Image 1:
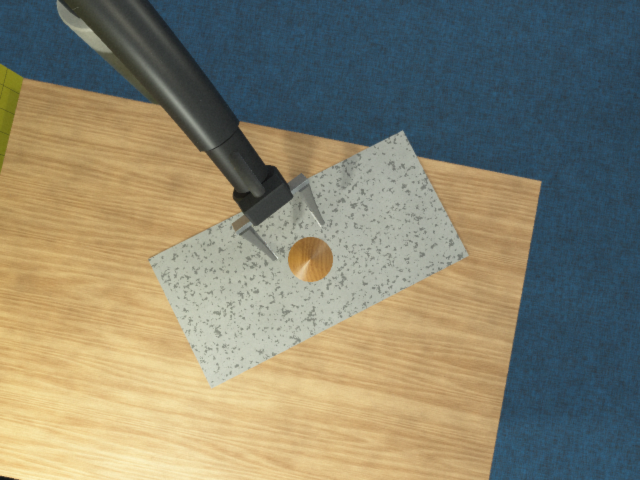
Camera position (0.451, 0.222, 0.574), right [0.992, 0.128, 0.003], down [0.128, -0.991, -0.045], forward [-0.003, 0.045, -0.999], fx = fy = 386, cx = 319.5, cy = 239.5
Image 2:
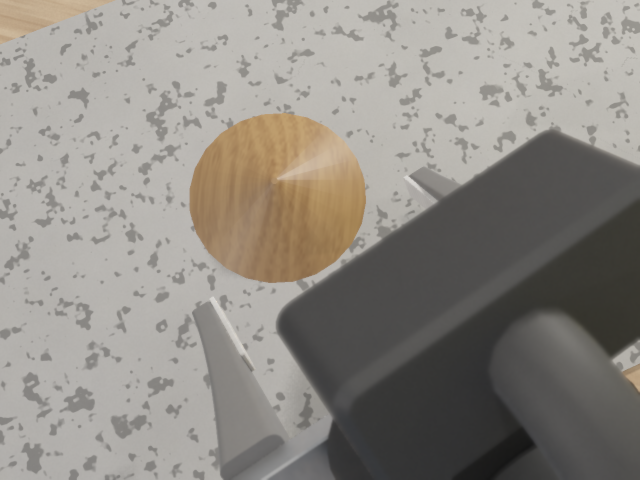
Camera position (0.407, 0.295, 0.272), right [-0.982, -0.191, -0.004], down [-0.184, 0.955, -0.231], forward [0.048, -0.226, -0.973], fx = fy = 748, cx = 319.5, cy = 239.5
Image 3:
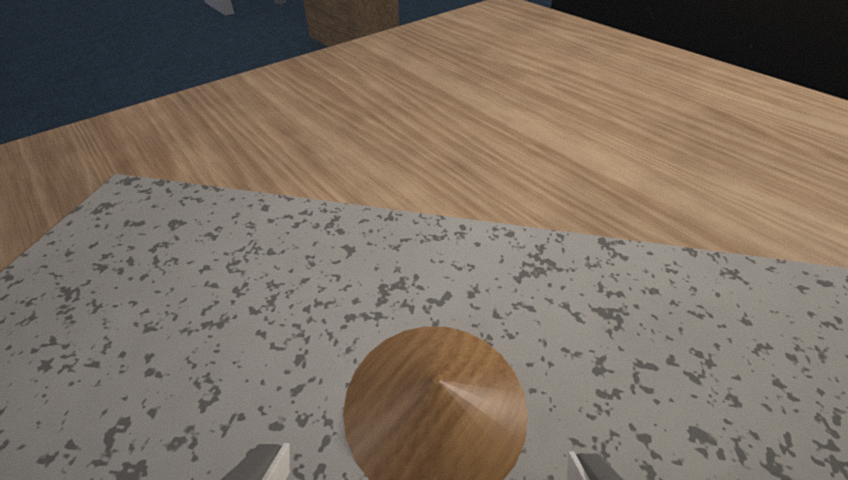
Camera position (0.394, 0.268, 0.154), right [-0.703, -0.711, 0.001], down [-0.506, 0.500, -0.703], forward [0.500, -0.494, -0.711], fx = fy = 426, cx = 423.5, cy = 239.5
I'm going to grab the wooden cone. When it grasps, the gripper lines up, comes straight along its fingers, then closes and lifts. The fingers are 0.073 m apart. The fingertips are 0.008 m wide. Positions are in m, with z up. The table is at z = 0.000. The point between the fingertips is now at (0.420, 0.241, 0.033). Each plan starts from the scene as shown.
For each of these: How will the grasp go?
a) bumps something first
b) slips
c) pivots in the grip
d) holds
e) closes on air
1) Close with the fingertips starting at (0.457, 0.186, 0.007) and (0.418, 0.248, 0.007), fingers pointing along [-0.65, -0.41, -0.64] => b
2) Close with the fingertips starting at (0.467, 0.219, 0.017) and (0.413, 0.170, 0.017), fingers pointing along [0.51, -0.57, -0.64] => e
